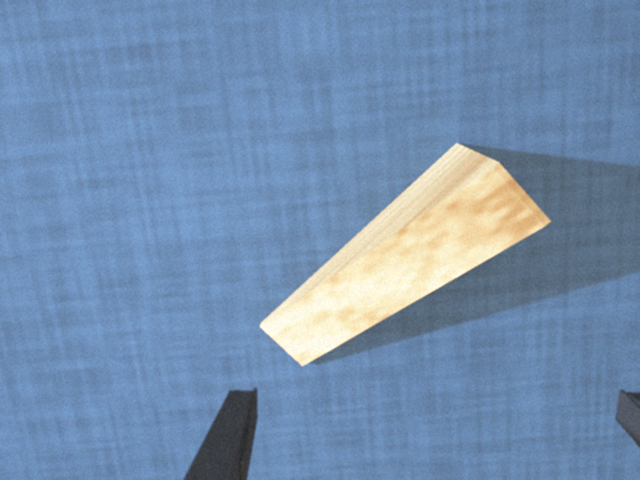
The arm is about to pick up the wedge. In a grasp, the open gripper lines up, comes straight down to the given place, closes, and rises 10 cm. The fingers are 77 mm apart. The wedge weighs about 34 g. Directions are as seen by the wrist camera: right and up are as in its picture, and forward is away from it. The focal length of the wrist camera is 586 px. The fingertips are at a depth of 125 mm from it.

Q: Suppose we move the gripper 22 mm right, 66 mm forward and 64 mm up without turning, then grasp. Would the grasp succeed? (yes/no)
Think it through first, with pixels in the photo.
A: Open fingertips: (345, 151) and (581, 153)
Their height above the table: 12 mm
Way in: clear.
The fingers overlap it by 36 mm from their tips.
They meet a corner or a slope.
That's too steep for friction to hold.
Answer: no

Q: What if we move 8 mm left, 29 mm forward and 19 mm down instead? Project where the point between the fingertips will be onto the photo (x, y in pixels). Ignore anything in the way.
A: (386, 443)

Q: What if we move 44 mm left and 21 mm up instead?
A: (231, 305)

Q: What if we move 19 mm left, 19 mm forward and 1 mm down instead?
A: (346, 385)

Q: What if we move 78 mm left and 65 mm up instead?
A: (73, 99)

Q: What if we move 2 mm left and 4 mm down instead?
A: (426, 422)

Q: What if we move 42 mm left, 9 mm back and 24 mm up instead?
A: (236, 296)
